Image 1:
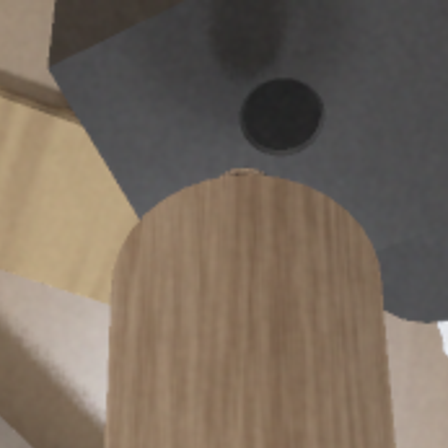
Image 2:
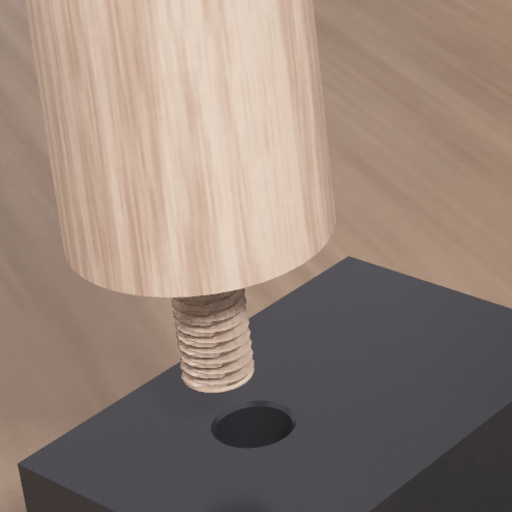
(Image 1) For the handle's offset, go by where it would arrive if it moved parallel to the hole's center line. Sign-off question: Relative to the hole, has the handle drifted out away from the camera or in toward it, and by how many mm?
Out away from the camera, 3.4 mm

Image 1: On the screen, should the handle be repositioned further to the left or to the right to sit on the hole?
It should be repositioned further to the right.

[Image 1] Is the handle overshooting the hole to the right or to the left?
left
